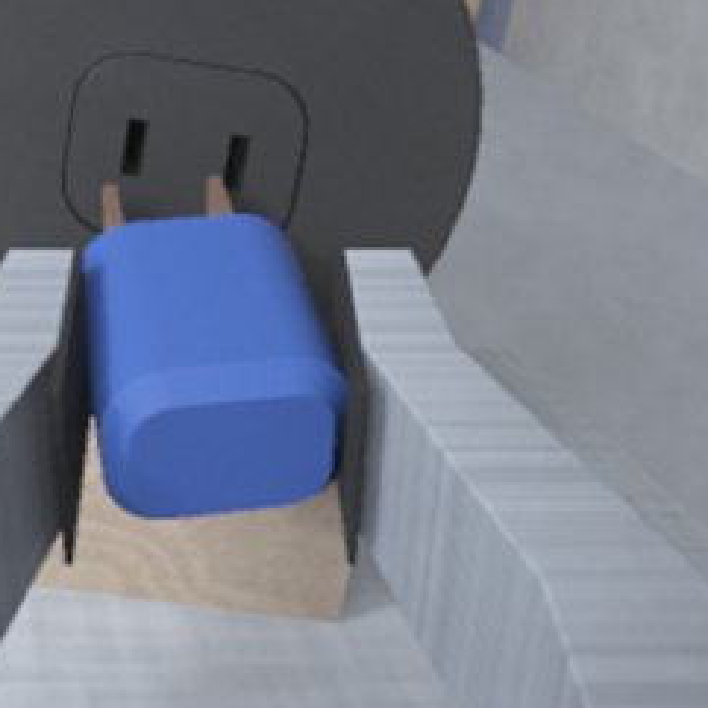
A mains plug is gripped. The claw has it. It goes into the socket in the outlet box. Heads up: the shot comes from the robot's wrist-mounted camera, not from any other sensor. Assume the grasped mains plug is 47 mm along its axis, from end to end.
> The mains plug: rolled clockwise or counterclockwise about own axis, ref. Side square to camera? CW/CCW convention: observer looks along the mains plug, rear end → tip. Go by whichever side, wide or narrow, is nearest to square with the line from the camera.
clockwise
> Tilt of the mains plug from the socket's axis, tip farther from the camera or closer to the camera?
closer
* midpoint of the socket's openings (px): [185, 156]
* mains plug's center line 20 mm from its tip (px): [187, 294]
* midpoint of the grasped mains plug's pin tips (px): [161, 201]
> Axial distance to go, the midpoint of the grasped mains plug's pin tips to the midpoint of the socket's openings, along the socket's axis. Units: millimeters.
Hard to tell from nearly end-on: about 0 to 8 mm. A look from the side would help.
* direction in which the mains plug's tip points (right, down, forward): [-0.17, -0.49, 0.85]
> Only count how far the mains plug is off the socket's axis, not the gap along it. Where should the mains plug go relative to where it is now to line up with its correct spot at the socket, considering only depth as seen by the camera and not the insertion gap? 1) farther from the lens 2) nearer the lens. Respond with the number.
2
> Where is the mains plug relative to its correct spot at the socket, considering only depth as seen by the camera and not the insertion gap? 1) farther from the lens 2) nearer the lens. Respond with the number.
1
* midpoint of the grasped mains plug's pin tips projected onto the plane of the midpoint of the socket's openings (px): [161, 193]
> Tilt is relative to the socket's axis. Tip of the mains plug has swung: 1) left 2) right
1
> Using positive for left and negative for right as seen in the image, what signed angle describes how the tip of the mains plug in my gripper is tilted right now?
6°
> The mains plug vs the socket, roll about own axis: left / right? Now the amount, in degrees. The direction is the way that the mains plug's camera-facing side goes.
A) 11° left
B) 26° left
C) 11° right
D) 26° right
A
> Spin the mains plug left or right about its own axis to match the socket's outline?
right
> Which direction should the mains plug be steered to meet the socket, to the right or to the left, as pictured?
It should be steered to the right.
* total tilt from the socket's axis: 15°
